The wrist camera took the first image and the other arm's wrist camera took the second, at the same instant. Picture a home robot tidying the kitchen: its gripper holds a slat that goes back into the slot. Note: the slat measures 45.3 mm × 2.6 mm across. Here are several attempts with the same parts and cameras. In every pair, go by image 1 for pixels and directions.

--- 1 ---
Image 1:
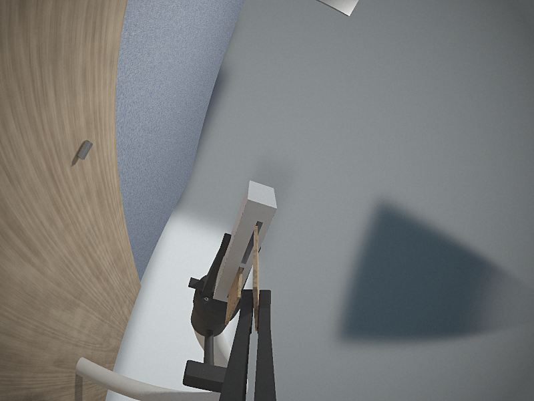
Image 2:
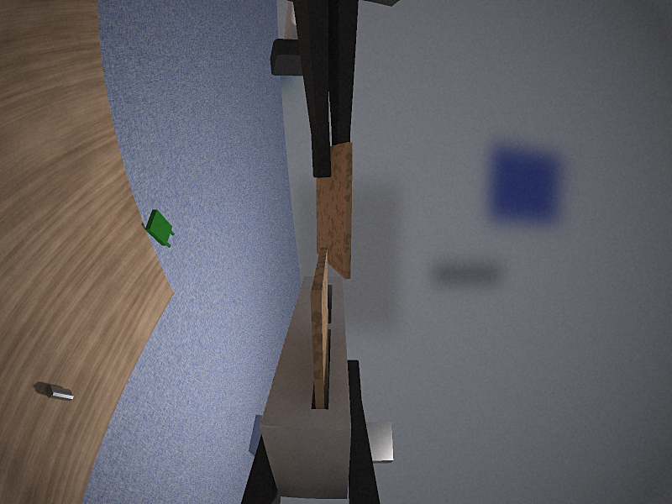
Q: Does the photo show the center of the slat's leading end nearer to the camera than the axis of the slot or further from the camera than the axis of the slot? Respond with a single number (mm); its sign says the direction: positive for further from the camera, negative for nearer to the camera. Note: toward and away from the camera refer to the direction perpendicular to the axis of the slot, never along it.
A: -7.0

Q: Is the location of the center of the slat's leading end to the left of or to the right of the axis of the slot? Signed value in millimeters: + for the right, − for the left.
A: 4.6

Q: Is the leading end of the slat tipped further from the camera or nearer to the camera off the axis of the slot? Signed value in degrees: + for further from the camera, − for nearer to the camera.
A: -1

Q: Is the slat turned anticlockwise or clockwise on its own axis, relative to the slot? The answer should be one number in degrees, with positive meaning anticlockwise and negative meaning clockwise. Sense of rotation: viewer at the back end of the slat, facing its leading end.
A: 20
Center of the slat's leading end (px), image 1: (256, 249)
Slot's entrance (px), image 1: (251, 244)
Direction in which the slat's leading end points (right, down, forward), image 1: [-0.03, -0.43, 0.90]

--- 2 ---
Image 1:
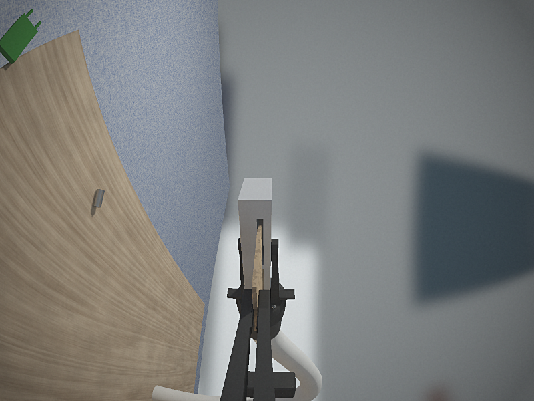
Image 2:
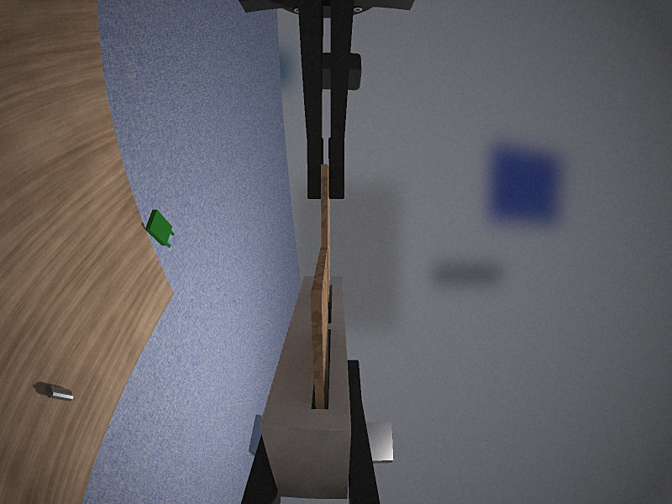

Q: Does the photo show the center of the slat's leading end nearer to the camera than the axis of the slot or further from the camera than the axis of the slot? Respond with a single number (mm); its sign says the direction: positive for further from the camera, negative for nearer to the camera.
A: 0.0

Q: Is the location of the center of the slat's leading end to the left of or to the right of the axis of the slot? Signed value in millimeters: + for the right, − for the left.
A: 0.0

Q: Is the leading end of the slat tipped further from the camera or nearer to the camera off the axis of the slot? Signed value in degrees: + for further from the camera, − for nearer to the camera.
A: 0

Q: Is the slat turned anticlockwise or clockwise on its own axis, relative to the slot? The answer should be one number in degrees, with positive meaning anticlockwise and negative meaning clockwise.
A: 0
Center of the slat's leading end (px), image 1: (260, 249)
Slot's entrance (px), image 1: (260, 243)
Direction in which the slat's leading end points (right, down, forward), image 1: [0.02, -0.45, 0.90]

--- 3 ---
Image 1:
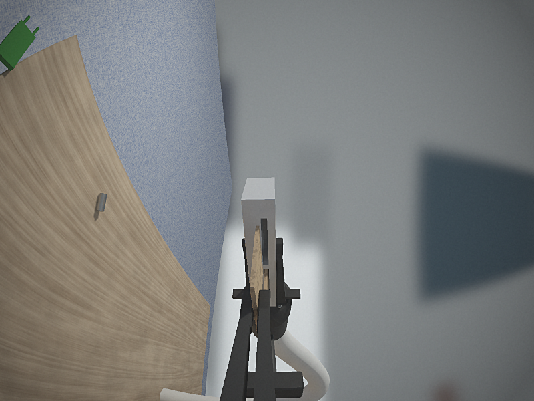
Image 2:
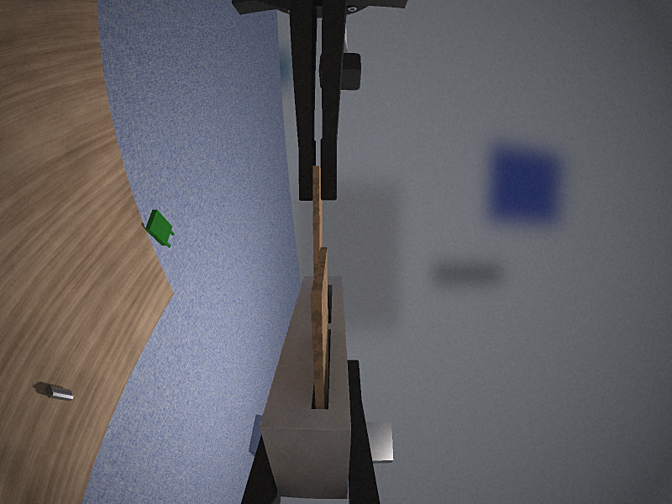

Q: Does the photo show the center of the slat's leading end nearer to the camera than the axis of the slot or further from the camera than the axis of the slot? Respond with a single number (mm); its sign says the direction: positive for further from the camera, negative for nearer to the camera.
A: 1.2

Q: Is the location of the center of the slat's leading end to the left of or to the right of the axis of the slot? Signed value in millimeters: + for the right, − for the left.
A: -3.9

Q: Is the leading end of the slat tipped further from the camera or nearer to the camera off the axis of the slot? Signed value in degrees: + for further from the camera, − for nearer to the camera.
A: 0

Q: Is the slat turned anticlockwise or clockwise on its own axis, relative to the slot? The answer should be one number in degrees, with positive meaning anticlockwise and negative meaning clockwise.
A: 1
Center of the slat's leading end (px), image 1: (259, 249)
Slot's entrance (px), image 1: (264, 243)
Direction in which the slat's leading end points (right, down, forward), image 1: [0.01, -0.45, 0.90]

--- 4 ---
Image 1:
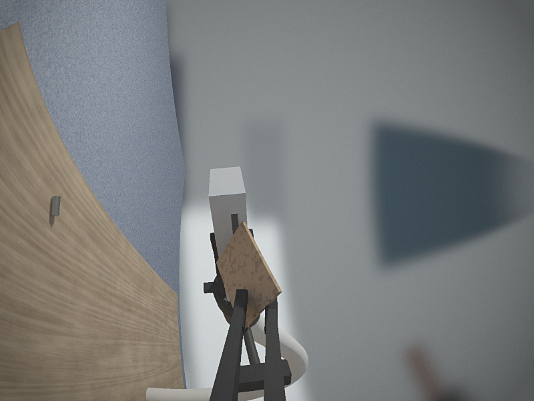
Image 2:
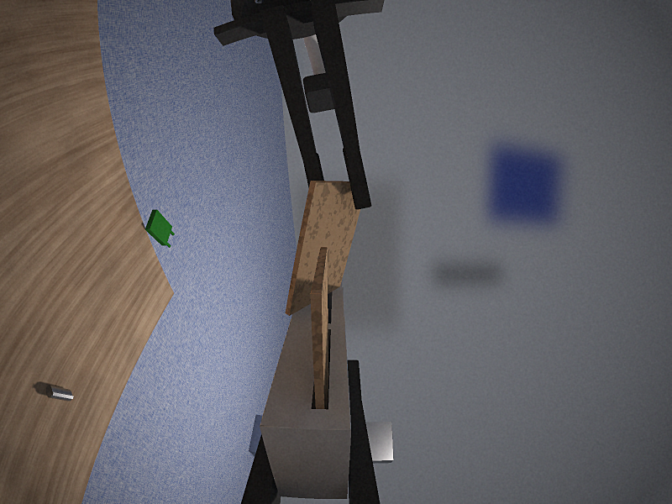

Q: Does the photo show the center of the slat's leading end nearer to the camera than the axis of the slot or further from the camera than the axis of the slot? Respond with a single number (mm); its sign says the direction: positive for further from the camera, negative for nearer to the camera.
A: 1.5

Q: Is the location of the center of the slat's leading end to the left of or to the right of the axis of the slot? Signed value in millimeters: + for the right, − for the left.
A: -5.8

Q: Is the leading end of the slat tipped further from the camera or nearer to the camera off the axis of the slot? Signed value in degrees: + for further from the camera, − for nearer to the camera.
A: -6

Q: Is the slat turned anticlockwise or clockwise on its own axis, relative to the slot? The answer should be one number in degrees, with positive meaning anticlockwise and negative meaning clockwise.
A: -31
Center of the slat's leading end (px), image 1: (229, 243)
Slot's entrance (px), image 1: (236, 239)
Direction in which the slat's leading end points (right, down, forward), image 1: [-0.40, -0.58, 0.71]

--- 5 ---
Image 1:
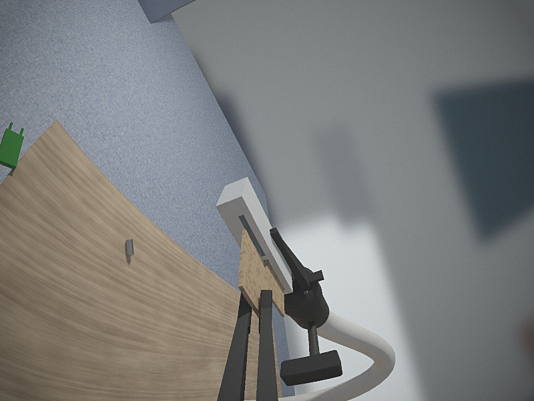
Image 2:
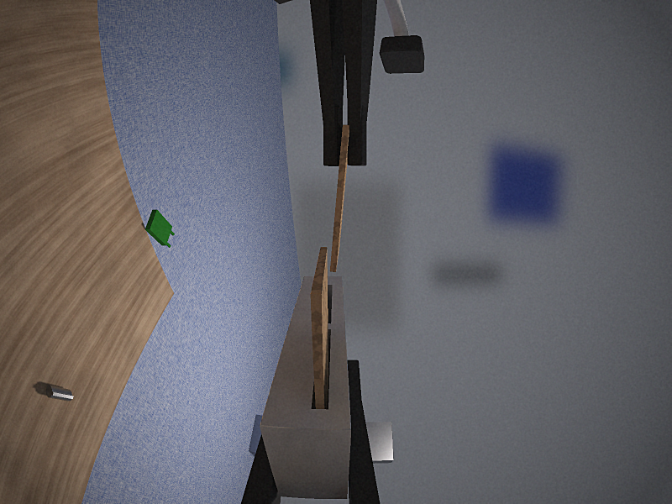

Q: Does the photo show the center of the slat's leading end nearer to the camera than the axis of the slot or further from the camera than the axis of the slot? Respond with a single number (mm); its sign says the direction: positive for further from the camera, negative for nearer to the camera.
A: -2.3

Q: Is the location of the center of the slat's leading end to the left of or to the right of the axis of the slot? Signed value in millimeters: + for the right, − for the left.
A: 3.7

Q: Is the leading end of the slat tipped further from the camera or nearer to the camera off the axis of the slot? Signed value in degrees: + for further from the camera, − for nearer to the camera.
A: 4

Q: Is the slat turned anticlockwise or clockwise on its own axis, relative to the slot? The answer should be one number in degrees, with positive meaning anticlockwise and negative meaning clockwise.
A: -3
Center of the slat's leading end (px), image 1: (255, 252)
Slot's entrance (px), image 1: (252, 237)
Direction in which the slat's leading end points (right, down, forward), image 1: [-0.05, -0.39, 0.92]

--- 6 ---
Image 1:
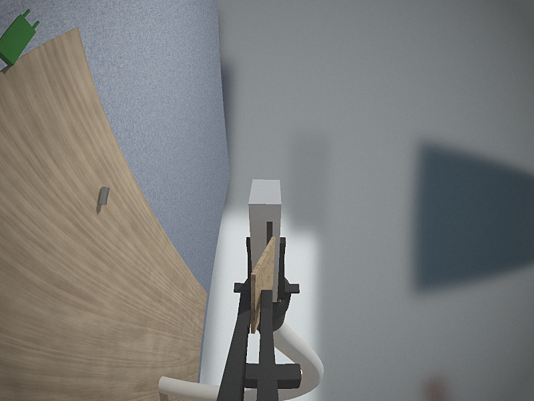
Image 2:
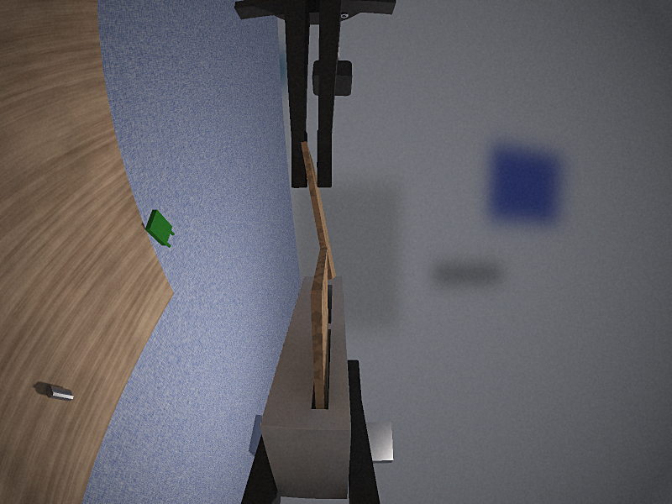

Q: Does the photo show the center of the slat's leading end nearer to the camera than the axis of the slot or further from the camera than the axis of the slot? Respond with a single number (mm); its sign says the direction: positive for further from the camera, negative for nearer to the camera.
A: 6.2

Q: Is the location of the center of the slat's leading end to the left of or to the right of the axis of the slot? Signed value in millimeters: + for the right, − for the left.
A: 2.7

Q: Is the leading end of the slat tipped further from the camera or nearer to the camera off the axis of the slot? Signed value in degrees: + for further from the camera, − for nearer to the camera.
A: 18

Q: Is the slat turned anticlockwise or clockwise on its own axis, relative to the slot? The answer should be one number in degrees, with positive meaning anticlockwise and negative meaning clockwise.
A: 0
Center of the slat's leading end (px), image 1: (272, 262)
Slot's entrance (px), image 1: (269, 244)
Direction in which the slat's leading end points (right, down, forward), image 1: [0.21, -0.19, 0.96]
